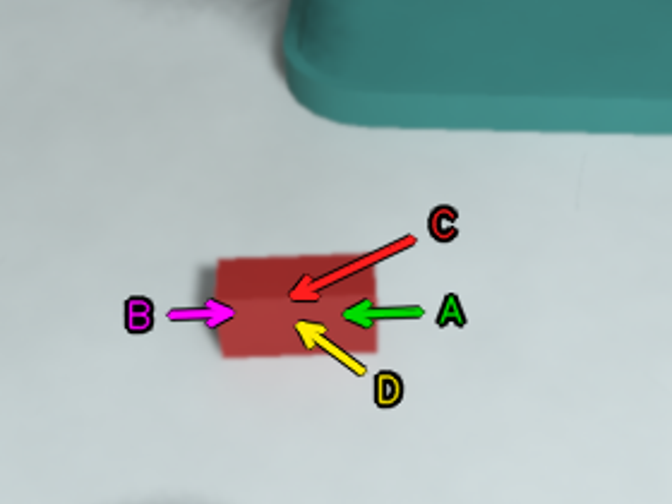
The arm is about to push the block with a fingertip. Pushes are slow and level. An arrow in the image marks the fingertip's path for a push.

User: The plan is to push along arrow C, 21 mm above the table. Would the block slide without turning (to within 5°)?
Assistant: No
